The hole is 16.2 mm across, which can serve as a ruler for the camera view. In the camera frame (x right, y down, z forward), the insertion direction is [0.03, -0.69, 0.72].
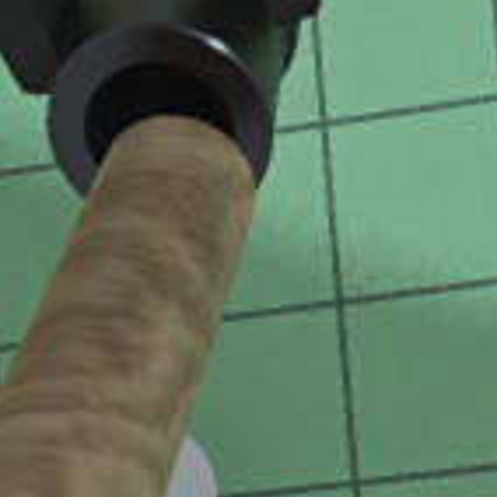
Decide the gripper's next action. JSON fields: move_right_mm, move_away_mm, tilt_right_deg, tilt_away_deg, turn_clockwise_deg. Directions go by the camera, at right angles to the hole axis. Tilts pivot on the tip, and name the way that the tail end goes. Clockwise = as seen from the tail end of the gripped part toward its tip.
{"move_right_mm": -3.3, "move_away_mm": 1.0, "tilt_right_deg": 5, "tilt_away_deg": 0, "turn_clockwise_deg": 0}
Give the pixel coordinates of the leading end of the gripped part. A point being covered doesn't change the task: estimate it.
(182, 180)
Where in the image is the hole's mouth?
(159, 134)
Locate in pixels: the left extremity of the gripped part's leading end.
(126, 164)
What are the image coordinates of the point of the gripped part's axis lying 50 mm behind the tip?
(70, 473)
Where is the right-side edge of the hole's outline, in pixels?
(233, 152)
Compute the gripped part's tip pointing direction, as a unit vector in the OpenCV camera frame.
[0.12, -0.68, 0.72]
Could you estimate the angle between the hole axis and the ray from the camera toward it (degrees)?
28°
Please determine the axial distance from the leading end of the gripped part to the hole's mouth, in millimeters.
10.2 mm
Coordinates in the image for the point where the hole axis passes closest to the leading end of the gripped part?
(149, 181)
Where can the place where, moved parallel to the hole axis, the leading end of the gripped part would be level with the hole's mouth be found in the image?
(191, 133)
